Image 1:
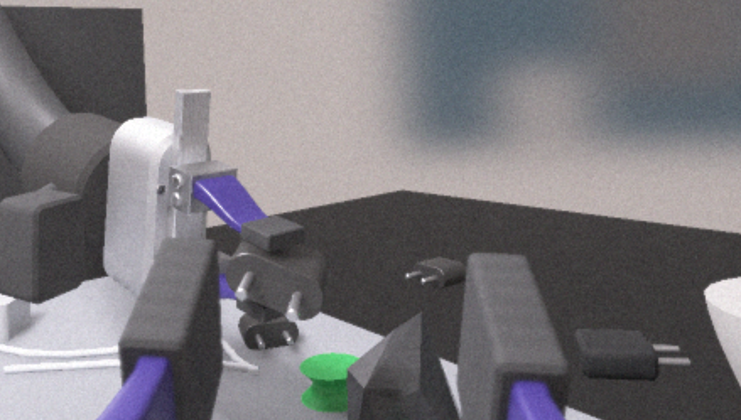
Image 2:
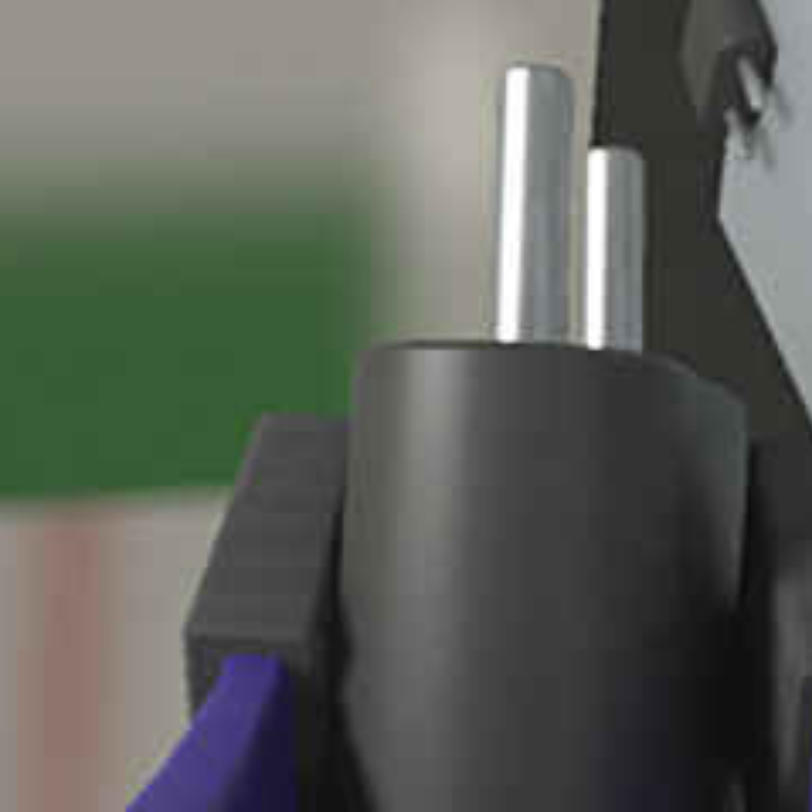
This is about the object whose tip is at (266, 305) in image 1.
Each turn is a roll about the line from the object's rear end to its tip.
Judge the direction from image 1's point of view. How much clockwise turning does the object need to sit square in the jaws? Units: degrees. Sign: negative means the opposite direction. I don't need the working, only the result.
-15
